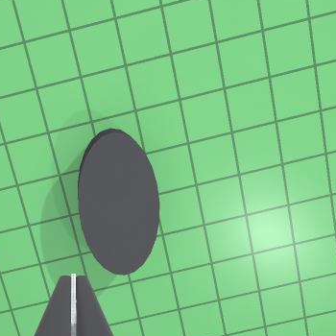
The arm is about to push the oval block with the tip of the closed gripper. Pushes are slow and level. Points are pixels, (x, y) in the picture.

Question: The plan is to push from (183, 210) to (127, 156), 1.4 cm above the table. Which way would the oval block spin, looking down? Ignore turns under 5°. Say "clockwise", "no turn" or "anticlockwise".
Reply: anticlockwise
